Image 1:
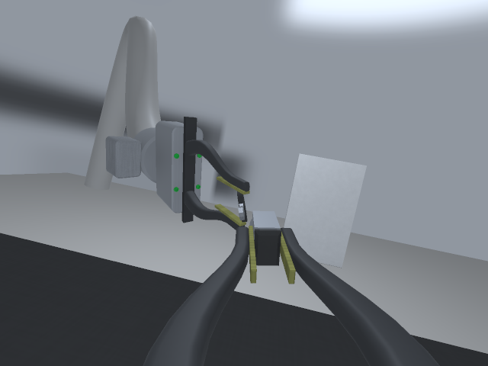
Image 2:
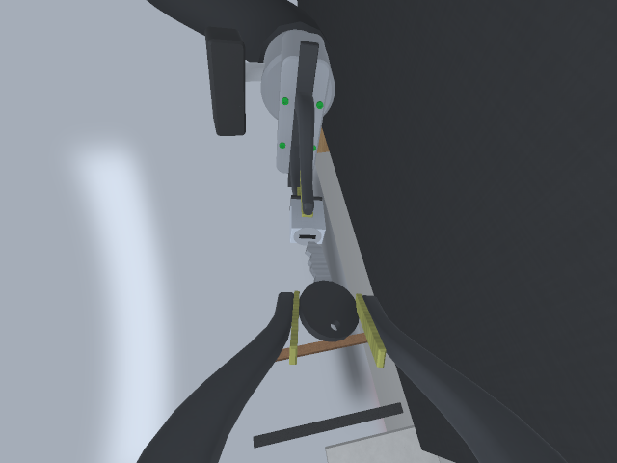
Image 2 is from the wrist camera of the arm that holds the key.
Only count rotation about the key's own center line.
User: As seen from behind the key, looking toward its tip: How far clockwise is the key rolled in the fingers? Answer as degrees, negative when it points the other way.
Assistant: +16
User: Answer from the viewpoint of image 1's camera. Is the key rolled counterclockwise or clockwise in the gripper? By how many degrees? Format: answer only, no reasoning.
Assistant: 16 degrees counterclockwise
